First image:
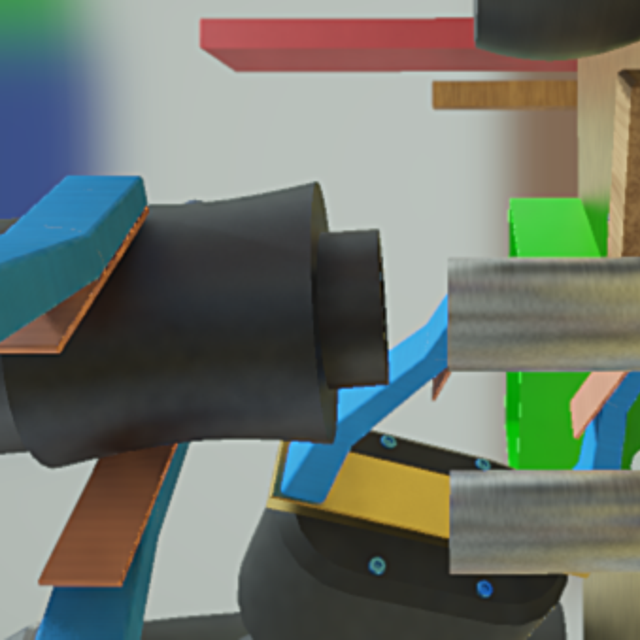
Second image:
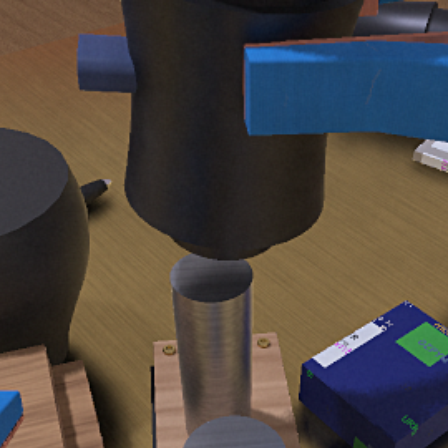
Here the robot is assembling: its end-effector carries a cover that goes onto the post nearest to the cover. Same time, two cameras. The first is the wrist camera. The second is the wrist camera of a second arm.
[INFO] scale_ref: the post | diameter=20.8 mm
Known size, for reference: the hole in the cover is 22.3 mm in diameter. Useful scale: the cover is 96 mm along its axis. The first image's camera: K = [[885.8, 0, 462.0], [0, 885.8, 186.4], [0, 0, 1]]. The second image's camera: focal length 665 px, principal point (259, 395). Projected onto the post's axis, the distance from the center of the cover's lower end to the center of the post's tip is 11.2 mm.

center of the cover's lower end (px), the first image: (384, 305)
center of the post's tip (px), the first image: (448, 314)
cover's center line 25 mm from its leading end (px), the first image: (242, 316)
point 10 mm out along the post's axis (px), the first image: (393, 314)
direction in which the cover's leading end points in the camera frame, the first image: [1.00, -0.07, 0.07]
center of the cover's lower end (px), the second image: (222, 225)
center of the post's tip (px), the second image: (211, 275)
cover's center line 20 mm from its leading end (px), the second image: (228, 148)
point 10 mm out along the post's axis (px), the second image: (210, 241)
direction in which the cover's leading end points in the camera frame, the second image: [-0.11, 0.64, 0.76]
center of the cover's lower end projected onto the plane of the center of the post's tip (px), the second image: (223, 262)
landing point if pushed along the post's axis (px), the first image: (447, 305)

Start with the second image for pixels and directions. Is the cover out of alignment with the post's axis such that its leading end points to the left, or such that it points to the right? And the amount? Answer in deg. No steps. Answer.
left, 5°

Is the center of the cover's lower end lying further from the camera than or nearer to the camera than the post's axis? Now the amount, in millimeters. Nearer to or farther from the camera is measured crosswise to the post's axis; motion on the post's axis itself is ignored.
further, 5 mm

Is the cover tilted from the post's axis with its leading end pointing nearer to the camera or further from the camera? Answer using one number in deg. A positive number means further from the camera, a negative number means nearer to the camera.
1

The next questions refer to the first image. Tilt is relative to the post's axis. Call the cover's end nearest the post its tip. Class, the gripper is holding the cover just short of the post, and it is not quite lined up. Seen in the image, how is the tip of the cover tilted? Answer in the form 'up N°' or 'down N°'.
up 4°

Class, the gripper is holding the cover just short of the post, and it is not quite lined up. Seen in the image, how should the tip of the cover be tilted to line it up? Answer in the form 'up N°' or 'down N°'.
down 4°
